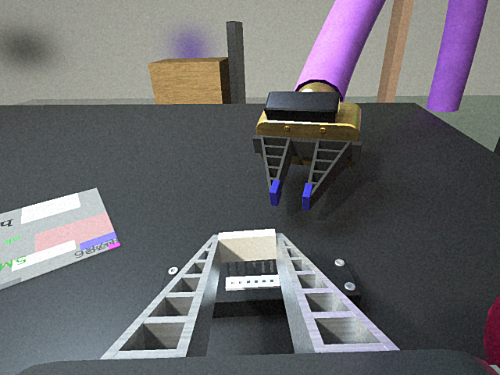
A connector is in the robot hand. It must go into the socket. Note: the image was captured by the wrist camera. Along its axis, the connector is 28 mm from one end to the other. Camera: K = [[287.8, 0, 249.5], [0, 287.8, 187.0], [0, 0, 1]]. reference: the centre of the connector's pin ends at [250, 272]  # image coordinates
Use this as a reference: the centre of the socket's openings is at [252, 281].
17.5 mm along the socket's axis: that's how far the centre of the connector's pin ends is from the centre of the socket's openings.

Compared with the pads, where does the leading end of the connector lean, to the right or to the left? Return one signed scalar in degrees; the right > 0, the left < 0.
3

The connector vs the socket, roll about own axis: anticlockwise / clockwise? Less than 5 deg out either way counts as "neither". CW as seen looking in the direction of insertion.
neither

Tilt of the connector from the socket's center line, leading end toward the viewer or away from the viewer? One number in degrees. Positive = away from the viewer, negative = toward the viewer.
-3

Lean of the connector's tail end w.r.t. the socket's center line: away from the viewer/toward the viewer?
Away

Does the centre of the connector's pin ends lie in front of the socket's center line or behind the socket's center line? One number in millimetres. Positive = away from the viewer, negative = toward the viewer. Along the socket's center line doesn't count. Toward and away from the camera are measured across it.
-10

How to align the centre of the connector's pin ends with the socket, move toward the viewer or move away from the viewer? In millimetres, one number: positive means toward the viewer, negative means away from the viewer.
-10

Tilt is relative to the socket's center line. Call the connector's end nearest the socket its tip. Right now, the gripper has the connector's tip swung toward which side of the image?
Right

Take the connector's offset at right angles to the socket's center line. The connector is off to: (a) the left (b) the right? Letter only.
a

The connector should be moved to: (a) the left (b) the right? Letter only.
b
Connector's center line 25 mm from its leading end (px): [247, 238]
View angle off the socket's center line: 43 deg
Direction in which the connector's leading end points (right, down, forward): [0.08, 0.90, 0.43]
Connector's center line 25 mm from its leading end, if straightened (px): [248, 239]
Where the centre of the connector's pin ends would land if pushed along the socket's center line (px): [251, 293]
